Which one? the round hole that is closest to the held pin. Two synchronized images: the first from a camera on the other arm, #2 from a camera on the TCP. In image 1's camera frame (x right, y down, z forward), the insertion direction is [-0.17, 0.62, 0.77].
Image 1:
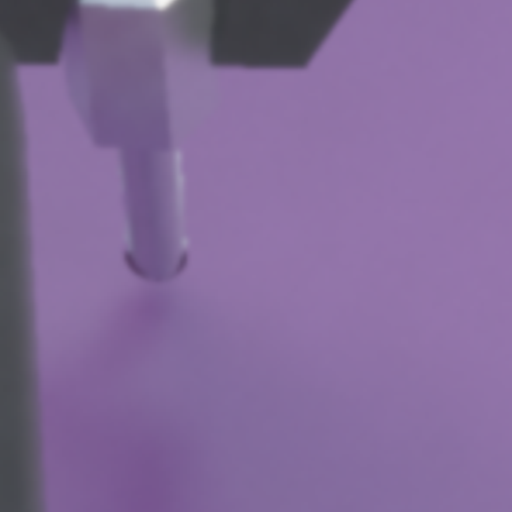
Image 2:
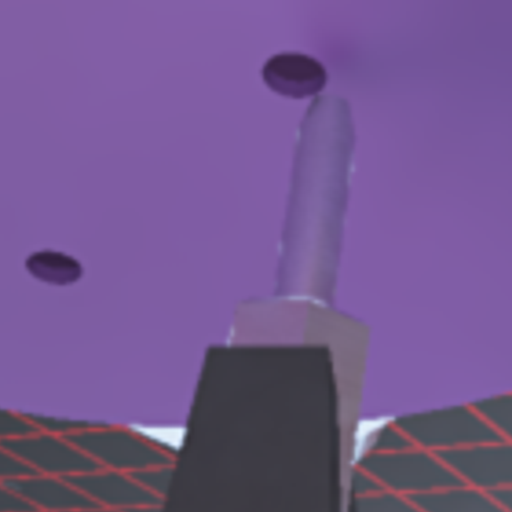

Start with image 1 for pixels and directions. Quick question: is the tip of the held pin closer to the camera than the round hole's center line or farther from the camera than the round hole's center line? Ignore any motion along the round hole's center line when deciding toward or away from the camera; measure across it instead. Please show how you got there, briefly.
Image 1: tip at (158, 266), round hole at (155, 255)
Image 2: tip at (331, 104), round hole at (294, 75)
Let g be the gap along the axis, d the offset away from image 1's camera, and s the offset to the right in image 1
s ≈ 0.5 mm
In image 1 it looks -0.8 mm out along the axis: 0.6 g + 0.8 d = -0.8
In image 2 it looks 1.8 mm out along the axis: 0.74 g - 0.07 d - 0.67 s = 1.8
Solving: g = 2.6 mm, d = -3.0 mm
Final answer: closer
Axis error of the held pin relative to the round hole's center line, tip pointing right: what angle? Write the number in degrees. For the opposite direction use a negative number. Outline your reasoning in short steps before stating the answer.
Tip at (158, 266)
20 mm back along its center line: (142, 87)
If it were straight, that would be at (195, 103)
The difference has a component of 56.0 px left
At about 14.03 px/mm, that's 56.0 / 14.03 = 4.0 mm
Its back end leans asin(4.0 / 20) = 12° that way, so its tip points right
Final answer: 12
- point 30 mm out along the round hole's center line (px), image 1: (211, 5)
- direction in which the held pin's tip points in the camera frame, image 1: [0.03, 0.68, 0.73]
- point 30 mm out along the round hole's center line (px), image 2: (268, 411)
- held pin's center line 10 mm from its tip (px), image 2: (314, 223)
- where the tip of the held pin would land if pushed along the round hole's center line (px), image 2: (332, 78)
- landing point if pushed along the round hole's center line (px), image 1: (154, 285)
